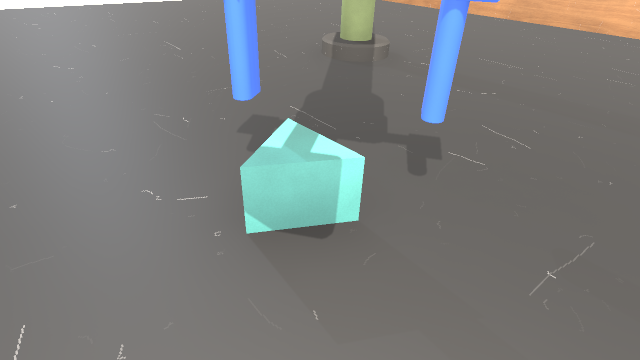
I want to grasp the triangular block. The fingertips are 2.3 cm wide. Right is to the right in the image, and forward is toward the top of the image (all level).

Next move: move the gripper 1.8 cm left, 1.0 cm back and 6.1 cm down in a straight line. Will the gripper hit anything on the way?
Yes
